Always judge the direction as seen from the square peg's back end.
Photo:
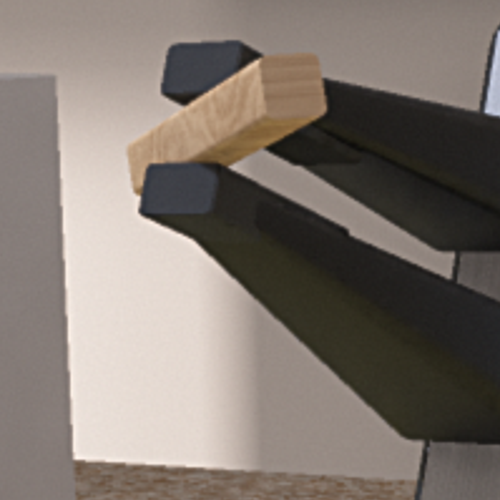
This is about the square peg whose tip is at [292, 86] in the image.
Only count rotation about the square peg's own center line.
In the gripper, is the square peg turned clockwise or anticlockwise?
clockwise
